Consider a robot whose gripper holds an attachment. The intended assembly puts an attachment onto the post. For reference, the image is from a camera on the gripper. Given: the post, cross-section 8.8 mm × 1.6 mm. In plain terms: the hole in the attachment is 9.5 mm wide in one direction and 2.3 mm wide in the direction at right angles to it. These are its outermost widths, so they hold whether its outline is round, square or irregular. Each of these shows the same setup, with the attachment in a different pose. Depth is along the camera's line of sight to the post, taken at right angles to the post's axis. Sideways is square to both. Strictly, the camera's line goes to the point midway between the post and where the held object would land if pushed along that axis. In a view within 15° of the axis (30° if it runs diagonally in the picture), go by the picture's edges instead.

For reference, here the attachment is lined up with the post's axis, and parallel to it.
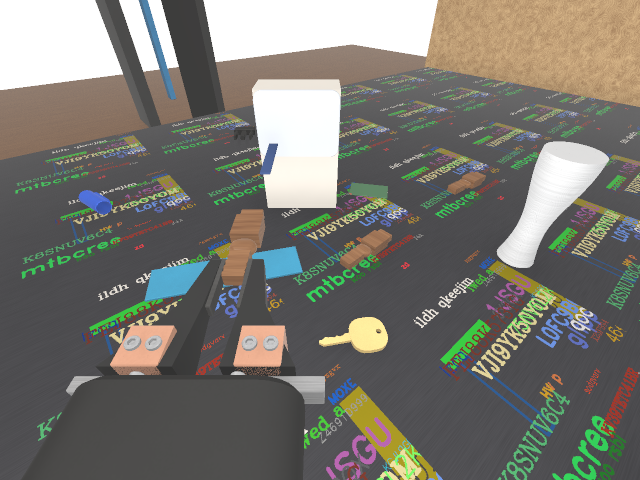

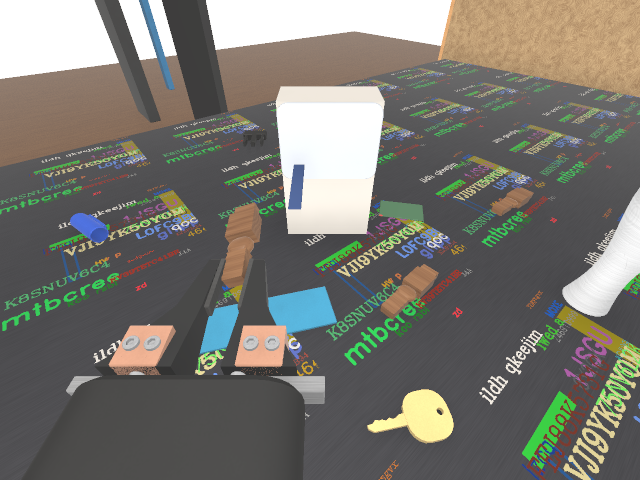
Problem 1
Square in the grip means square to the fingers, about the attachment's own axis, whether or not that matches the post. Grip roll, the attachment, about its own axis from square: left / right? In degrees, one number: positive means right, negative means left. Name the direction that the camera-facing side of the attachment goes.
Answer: -17

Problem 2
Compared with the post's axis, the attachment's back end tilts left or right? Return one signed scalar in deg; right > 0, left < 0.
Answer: 4

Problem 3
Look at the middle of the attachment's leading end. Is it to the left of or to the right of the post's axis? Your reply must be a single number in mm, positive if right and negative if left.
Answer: -30.0

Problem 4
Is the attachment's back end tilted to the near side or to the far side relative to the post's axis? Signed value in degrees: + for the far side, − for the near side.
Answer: 2
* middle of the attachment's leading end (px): (247, 208)
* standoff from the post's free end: 0.7 mm

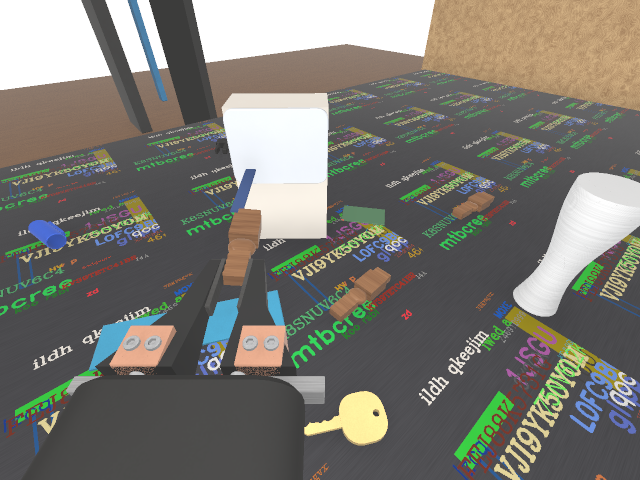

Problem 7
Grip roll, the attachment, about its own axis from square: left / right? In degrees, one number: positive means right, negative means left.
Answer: 8

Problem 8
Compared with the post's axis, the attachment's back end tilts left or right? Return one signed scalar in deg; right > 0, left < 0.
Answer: 2

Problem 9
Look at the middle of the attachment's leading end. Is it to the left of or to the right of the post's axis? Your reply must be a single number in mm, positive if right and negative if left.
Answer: 8.6
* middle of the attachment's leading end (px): (250, 213)
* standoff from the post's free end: 0.5 mm

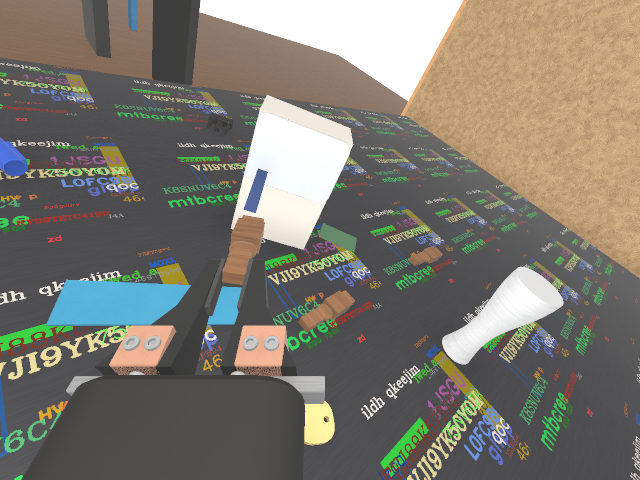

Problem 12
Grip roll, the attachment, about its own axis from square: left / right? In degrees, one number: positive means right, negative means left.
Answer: 12

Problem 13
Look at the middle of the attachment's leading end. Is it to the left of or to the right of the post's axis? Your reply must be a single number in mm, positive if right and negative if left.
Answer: 4.2

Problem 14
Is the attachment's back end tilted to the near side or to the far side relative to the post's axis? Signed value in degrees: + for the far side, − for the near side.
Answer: -8
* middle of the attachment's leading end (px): (253, 220)
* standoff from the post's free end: 9.8 mm

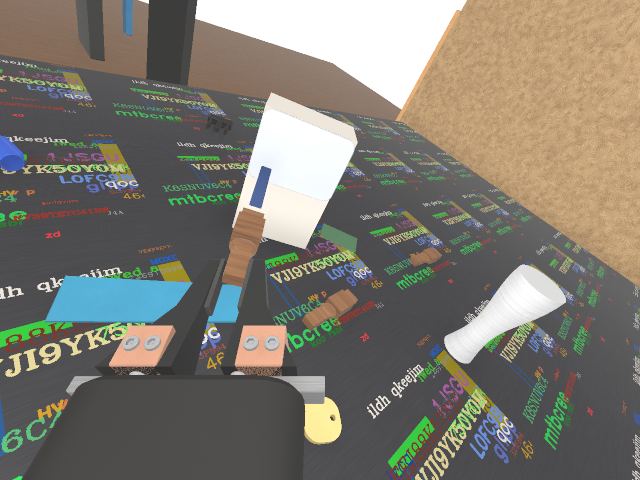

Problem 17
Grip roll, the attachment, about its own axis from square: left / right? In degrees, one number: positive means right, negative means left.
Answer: 22

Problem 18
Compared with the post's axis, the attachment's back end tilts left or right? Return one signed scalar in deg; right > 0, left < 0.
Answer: 0

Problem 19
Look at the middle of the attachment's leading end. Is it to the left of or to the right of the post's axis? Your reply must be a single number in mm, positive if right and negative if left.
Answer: 0.0

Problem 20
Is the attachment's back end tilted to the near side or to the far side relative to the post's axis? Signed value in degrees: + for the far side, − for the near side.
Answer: 0
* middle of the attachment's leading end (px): (252, 214)
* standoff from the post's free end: 9.9 mm

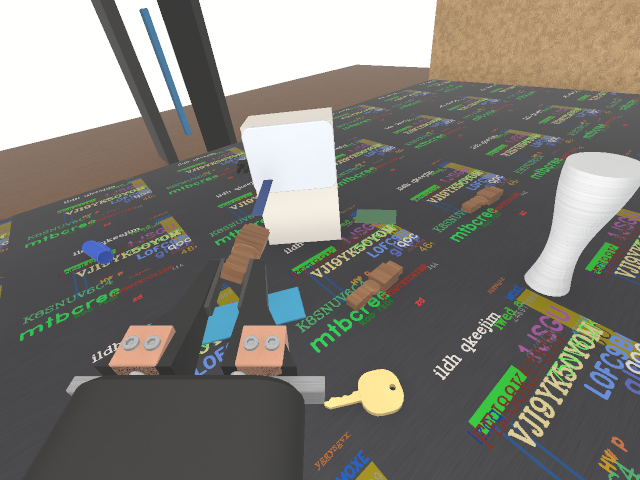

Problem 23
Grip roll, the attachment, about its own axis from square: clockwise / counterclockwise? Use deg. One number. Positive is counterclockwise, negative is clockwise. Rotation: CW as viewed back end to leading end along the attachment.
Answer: -20

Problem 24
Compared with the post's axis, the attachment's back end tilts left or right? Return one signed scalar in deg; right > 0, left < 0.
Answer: -6

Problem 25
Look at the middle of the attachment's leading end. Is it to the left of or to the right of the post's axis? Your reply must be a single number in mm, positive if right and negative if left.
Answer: 4.1

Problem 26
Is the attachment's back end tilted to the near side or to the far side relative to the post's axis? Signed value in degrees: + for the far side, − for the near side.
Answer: -11
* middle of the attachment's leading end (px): (258, 230)
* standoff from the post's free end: 23.5 mm

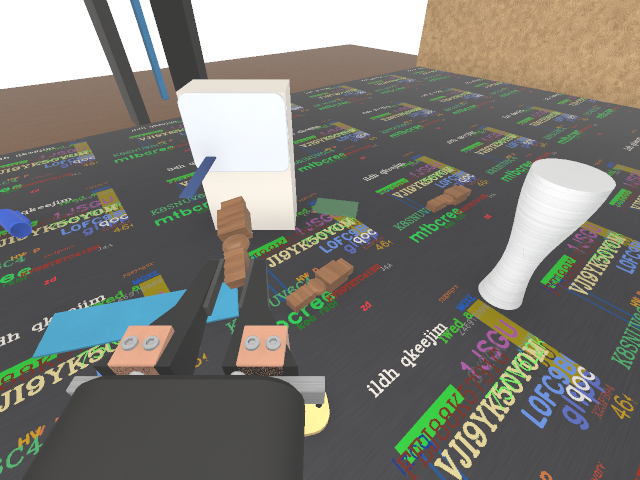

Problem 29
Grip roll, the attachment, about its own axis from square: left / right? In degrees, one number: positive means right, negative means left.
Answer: -13

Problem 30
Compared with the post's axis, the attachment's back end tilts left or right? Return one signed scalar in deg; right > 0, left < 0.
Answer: 17

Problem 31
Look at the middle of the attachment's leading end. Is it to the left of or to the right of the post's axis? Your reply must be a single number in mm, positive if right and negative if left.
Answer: 27.0

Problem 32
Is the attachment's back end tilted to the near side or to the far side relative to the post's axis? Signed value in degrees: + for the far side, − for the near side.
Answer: 4
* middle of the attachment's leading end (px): (233, 202)
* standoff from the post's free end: 4.8 mm
